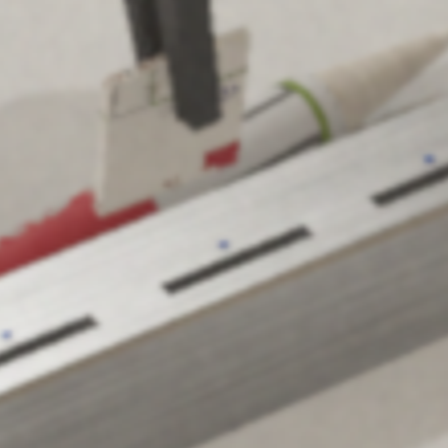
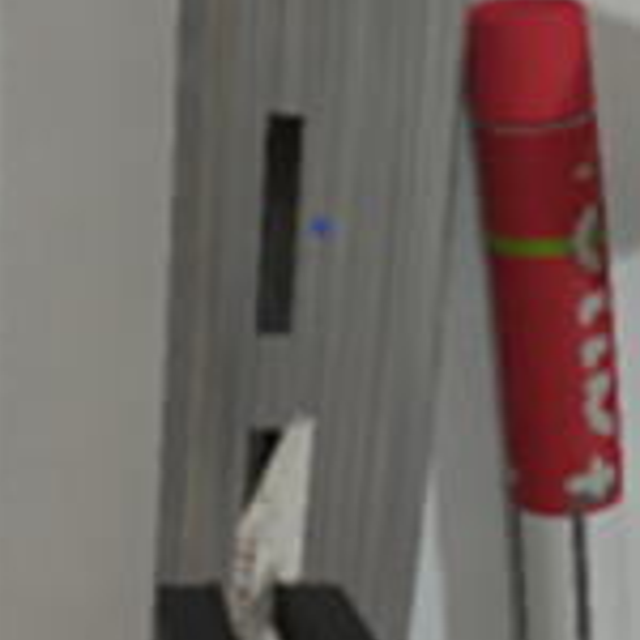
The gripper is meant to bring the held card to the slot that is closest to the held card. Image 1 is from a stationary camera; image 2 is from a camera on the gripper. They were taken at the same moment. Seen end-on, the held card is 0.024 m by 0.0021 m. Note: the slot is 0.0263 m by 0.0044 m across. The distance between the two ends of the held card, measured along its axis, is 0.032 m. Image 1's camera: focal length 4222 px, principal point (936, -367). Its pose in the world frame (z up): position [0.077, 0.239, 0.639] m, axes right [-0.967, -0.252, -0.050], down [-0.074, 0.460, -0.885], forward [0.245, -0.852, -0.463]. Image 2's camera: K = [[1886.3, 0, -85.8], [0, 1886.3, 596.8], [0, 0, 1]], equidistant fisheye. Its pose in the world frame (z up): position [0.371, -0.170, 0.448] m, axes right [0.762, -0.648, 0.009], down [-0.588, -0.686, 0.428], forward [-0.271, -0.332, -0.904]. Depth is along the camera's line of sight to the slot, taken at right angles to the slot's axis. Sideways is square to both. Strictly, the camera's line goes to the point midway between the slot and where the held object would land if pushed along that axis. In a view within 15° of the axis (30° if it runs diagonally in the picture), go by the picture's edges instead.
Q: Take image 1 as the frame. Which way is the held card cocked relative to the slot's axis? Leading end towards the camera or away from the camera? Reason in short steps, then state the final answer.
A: If it were straight, the held card would be seen about 56° from end-on
It's seen about 38° from end-on
Its rear end leans 56 - 38 = 18° towards the camera, so its leading end points away from the camera
So: Away
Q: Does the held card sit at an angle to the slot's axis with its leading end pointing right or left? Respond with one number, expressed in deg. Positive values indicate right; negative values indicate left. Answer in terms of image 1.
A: -9
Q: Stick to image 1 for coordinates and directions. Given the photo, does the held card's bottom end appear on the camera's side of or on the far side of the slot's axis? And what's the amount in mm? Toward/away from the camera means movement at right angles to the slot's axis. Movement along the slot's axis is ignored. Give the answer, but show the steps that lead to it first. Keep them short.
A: Image 1: leading end at (166, 185), slot at (237, 259)
Image 2: leading end at (295, 517), slot at (259, 530)
Let g be the gap along the axis, d the offset away from image 1's camera, and s the offset to the right in image 1
s ≈ -9.1 mm
In image 1 it looks 13.5 mm out along the axis: 0.82 g + 0.57 d = 13.5
In image 2 it looks 4.3 mm across the axis (right is positive): 0.68 d - 0.73 s = 4.3
Solving: g = 18.9 mm, d = -3.4 mm
So: Camera's side, 3.4 mm
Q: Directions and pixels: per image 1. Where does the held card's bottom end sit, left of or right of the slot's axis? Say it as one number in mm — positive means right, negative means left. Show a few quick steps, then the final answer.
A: Leading end at (166, 185), slot at (237, 259)
Gap along the axis ≈ 18.9 mm
Pushed straight in, it lands at (182, 282)
Its miss has a component of 57.8 px left
Scale that way ≈ 6.34 px/mm
Offset = 57.8 / 6.34 = 9.1 mm
So: -9.1
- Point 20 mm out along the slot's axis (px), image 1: (221, 157)
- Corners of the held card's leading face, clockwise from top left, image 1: (94, 207), (231, 154), (238, 163), (100, 216)
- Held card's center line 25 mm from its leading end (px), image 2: (253, 615)
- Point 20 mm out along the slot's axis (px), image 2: (290, 601)
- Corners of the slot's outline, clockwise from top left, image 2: (248, 429), (284, 429), (268, 627), (234, 628)
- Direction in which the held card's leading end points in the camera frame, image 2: [0.34, -0.42, 0.84]
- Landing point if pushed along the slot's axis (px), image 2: (265, 456)
